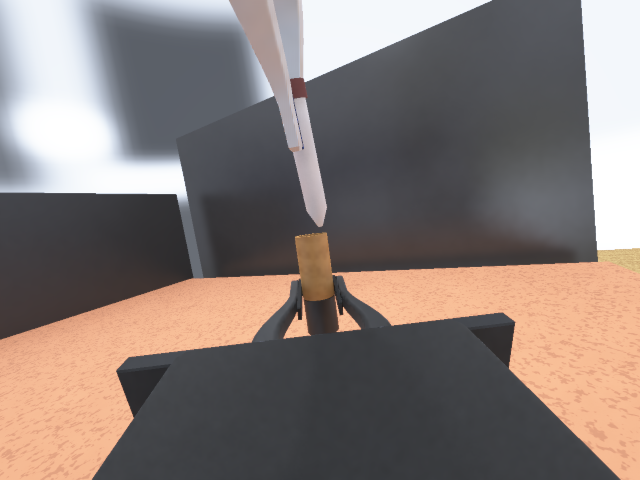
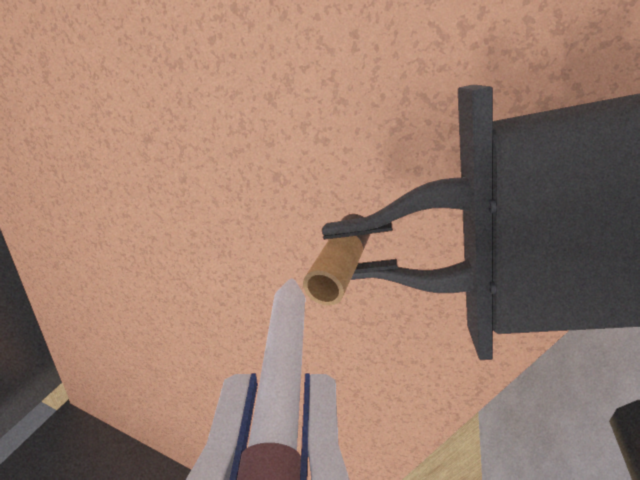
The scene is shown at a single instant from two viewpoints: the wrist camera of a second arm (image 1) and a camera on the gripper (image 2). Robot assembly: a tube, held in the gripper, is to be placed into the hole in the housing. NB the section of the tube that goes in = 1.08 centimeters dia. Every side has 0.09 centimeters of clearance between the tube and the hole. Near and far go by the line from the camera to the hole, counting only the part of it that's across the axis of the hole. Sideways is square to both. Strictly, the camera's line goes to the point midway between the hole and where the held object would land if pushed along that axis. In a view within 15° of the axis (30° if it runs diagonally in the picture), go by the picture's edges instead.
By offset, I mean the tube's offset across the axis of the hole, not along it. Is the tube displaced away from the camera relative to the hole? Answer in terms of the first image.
Yes

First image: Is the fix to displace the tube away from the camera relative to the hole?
No

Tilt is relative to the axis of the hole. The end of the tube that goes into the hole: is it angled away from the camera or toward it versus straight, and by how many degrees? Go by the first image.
Away from the camera, 18.7°

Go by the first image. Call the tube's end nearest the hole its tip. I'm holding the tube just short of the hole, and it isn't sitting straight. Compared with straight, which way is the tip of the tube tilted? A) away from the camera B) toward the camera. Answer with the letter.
A

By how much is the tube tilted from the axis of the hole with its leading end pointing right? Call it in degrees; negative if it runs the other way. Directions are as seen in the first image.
+4.7
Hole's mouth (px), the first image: x=310, y=234
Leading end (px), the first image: x=320, y=225
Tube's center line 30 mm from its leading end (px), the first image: x=308, y=170
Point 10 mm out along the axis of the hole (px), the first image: x=308, y=215
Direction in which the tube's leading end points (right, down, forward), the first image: [0.19, 0.90, 0.40]
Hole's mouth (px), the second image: x=322, y=288
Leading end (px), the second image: x=291, y=281
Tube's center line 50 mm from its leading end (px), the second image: x=277, y=410
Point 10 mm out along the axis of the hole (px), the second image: x=313, y=305
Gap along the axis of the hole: 3.5 mm
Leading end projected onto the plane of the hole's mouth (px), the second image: x=295, y=275
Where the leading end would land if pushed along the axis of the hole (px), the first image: x=321, y=232
